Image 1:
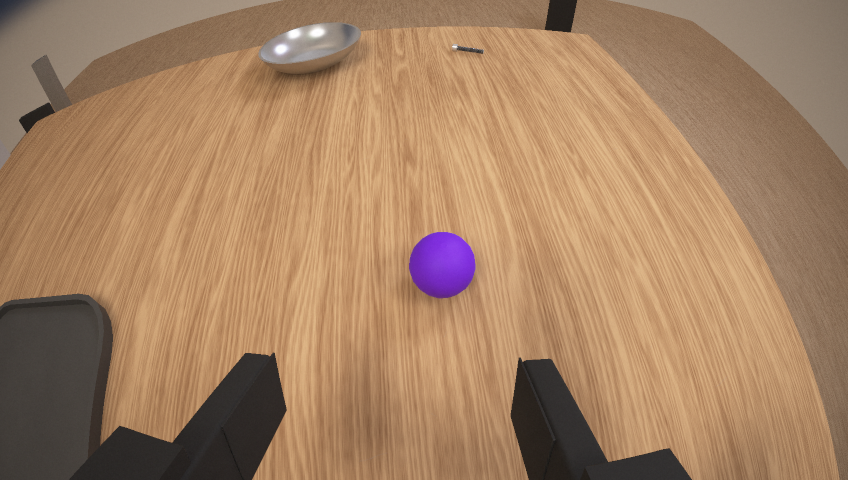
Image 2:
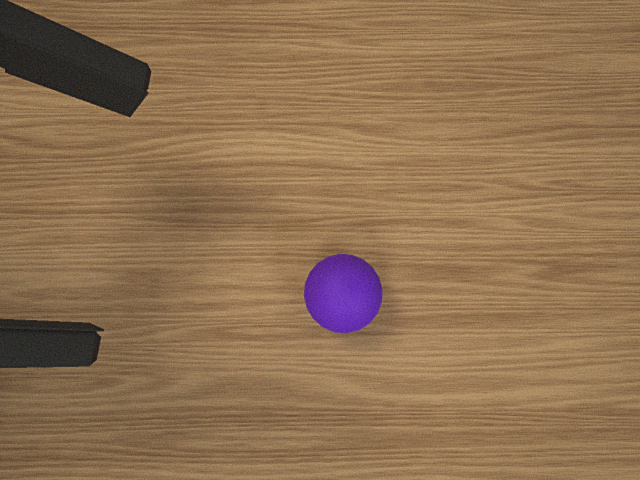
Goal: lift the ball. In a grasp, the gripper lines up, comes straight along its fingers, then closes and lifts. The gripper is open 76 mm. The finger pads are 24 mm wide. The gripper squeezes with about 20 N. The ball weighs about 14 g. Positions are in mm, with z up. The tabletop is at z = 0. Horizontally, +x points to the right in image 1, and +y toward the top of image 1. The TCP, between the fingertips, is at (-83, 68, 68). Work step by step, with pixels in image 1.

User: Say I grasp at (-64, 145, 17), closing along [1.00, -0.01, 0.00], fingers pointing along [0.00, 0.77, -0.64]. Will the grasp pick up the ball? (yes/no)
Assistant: Open fingertips: (371, 270) and (512, 270)
Their height above the table: 17 mm
Way in: clear.
The fingers overlap it by 16 mm from their tips.
Width at the pads: 34 mm
Once gripped, the pads press on it head-on.
Weight: about 14 g
Center of mass: (442, 265)
The pads can hold that.
Answer: yes
